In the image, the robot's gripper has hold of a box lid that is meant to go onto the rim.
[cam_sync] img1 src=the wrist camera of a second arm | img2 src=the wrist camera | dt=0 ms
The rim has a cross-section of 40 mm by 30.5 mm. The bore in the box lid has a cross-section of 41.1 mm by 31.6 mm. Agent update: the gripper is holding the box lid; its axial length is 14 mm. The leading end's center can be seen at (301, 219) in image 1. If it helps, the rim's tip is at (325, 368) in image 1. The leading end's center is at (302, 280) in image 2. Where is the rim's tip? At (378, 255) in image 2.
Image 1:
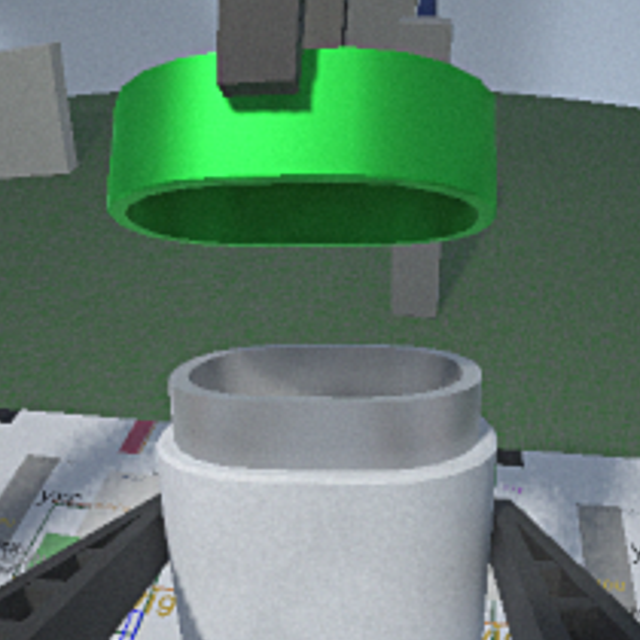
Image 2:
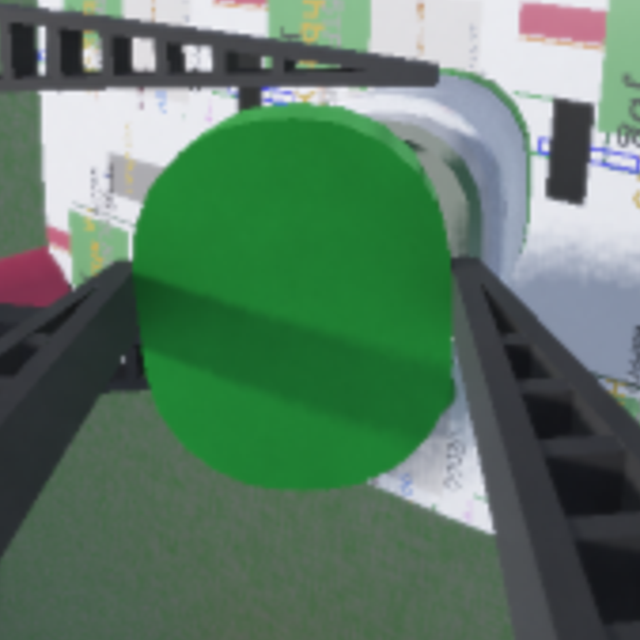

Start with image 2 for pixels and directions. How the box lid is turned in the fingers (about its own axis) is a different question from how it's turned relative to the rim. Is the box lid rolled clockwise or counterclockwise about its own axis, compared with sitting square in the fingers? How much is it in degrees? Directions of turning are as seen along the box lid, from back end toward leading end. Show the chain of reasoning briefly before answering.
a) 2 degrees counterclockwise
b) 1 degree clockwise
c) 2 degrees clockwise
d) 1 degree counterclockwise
Across its leading end, its midline runs from (164, 285) to (443, 274)
Square in the fingers, that would run from (164, 281) to (443, 278)
So it's rolled about 2° counterclockwise
So: a
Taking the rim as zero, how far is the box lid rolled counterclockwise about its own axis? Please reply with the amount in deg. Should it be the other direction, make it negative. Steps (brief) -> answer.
Across its leading end, its midline runs from (164, 285) to (443, 274)
Matched to the rim, that would run from (164, 280) to (443, 279)
So it's rolled about 2° counterclockwise
So: 2
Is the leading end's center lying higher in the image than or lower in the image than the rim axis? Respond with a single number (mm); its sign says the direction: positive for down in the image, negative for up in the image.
-2.0
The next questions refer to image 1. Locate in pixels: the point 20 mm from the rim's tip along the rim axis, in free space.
(324, 211)
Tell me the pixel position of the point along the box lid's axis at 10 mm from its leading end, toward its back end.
(304, 139)
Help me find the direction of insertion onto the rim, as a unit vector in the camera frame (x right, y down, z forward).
[-0.01, 0.95, 0.31]
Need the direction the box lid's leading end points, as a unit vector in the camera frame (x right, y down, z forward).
[-0.01, 1.00, 0.06]
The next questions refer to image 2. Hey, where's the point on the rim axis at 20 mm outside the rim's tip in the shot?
(338, 301)
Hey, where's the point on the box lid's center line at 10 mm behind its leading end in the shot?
(295, 308)
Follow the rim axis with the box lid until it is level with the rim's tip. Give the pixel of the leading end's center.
(345, 239)
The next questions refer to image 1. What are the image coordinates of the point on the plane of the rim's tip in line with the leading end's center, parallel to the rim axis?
(304, 377)
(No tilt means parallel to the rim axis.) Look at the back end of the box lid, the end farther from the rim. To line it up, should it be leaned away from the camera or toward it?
Toward it
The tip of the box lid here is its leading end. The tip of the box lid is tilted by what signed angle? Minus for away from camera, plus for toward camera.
+15°
